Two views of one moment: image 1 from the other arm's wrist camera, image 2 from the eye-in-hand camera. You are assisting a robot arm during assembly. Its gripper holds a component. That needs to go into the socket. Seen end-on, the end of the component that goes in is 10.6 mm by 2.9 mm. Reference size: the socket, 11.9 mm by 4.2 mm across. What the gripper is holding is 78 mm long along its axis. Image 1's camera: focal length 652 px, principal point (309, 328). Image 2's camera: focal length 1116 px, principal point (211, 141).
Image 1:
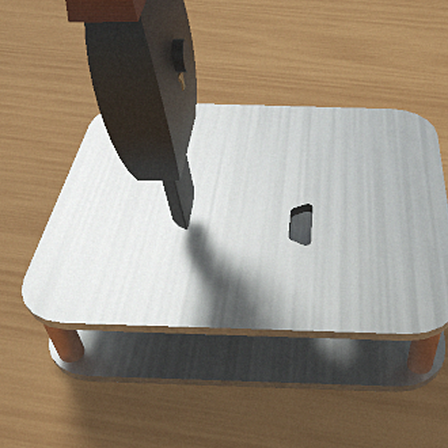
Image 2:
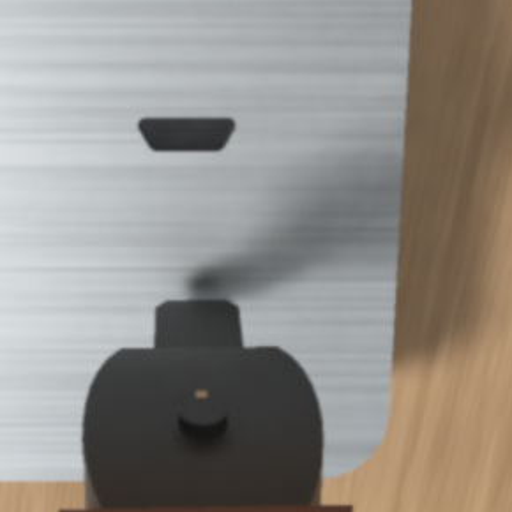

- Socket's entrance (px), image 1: (300, 223)
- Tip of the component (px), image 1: (185, 215)
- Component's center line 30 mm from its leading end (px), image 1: (150, 74)
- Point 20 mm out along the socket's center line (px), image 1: (300, 137)
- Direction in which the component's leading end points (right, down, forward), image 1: [0.03, 0.60, 0.80]
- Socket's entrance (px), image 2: (186, 134)
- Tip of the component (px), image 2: (196, 307)
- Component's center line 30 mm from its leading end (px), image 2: (202, 447)
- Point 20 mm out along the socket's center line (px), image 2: (182, 190)
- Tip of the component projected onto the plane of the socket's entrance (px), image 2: (197, 299)
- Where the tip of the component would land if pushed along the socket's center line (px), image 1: (187, 224)
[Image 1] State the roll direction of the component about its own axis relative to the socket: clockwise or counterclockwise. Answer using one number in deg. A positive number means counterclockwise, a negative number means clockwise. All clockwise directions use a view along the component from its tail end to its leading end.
0
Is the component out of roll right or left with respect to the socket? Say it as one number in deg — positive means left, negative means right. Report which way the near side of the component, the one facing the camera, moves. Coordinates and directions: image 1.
0
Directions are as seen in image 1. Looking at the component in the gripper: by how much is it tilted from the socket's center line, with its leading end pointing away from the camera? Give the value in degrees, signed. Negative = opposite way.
1
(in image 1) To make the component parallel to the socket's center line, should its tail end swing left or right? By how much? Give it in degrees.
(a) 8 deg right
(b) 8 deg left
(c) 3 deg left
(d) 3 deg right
d
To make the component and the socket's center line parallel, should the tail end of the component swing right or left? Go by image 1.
Right
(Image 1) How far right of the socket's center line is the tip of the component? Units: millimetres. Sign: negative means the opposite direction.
-22.3
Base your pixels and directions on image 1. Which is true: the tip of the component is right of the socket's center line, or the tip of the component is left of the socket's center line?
Left
